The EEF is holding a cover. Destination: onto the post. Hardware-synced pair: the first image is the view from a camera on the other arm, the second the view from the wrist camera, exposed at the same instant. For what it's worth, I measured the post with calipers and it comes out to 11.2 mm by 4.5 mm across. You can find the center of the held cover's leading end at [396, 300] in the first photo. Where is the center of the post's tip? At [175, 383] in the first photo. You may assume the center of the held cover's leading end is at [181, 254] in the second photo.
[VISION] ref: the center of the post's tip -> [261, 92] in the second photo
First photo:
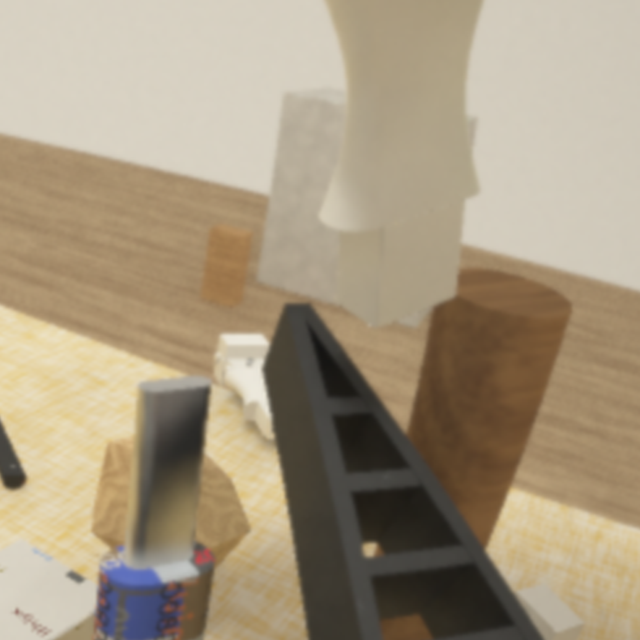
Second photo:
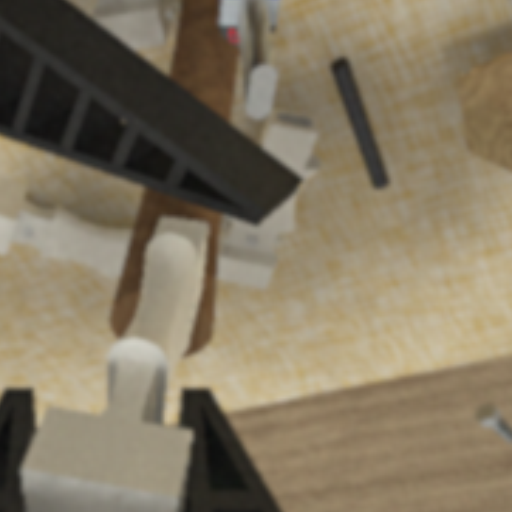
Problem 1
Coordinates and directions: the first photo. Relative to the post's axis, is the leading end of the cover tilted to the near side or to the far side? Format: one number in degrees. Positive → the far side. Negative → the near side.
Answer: 16.2
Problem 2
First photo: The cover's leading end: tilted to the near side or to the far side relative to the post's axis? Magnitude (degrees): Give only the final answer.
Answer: Far side, 16.2°
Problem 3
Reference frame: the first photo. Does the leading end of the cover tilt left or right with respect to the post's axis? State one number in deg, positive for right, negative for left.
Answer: 3.2
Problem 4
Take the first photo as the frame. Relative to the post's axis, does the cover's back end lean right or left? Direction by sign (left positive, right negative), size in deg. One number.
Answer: 3.2
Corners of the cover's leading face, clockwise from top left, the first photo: [333, 302], [414, 272], [456, 297], [375, 330]
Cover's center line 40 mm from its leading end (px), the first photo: [410, 12]
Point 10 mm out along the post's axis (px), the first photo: [180, 313]
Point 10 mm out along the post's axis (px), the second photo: [266, 127]
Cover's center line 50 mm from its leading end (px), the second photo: [127, 434]
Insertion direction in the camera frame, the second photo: [0.04, -0.75, 0.66]
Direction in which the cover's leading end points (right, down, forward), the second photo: [0.22, -0.58, 0.79]
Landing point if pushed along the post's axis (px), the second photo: [180, 208]
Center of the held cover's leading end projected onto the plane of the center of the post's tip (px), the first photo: [384, 388]
